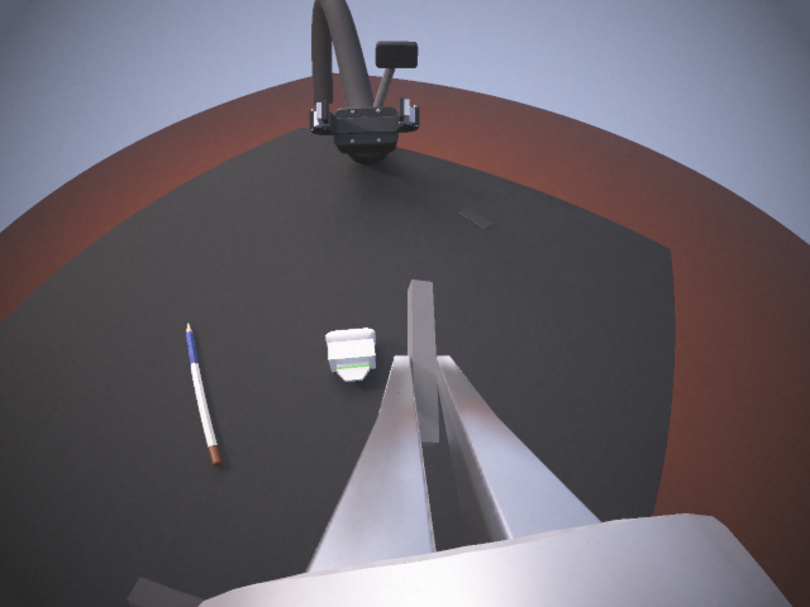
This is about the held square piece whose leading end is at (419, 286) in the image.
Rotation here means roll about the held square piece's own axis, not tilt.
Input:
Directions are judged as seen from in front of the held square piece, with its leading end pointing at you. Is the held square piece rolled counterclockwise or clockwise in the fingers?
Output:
Counterclockwise

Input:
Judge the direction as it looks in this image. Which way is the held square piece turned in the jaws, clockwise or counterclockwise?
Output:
Clockwise

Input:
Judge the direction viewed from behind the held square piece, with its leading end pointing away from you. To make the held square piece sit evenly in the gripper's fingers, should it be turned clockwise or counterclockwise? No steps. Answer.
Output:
Counterclockwise
